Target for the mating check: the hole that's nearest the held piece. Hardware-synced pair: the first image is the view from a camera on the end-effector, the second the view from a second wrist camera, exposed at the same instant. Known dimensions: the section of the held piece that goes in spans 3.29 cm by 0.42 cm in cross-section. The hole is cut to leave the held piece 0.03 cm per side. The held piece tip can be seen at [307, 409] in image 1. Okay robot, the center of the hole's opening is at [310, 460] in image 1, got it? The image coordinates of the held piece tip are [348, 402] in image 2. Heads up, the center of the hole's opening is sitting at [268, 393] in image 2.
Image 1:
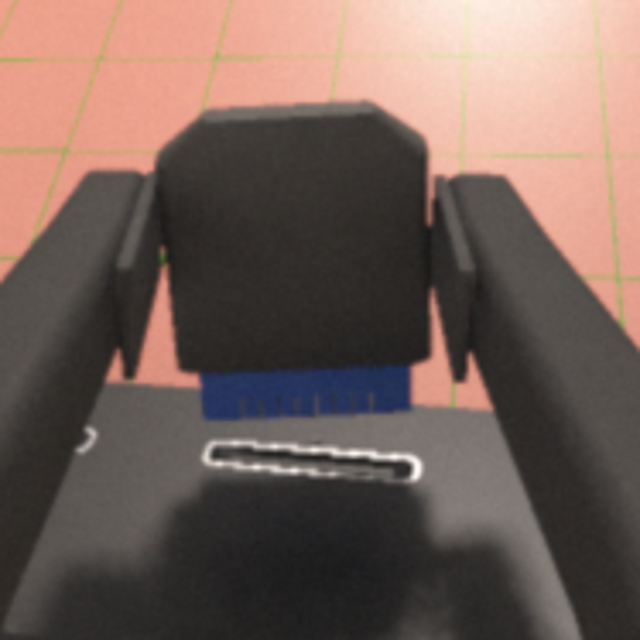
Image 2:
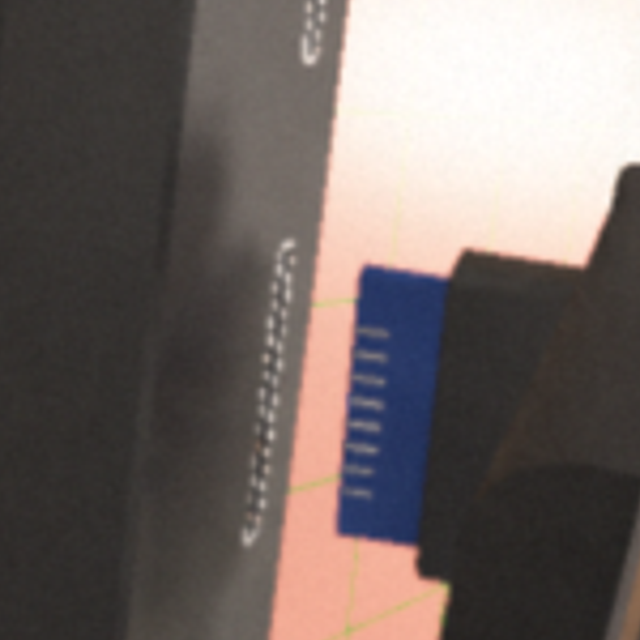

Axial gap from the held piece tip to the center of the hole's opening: 8.9 mm
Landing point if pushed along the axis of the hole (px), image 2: [271, 390]
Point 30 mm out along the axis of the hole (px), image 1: [299, 294]
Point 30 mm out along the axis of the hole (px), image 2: [533, 435]
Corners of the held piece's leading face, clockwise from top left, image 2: [365, 259], [341, 521], [332, 539], [357, 271]
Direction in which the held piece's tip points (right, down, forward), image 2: [-0.99, -0.16, 0.02]
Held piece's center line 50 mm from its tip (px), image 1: [288, 112]
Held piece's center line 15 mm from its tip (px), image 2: [480, 423]
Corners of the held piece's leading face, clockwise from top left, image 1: [204, 406], [411, 396], [414, 413], [202, 422]
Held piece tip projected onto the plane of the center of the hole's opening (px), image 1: [310, 456]
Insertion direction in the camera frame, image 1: [0.06, 0.94, 0.33]
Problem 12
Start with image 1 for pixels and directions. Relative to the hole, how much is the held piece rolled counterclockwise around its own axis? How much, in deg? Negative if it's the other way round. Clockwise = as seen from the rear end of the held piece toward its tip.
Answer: 11.3
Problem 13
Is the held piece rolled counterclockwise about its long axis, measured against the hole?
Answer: Yes
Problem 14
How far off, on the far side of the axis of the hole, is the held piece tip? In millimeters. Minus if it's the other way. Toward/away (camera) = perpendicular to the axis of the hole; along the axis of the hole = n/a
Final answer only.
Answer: 1.1
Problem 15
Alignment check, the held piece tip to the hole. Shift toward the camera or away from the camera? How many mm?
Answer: Toward, 1.1 mm
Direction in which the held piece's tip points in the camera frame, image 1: [0.06, 0.94, 0.33]
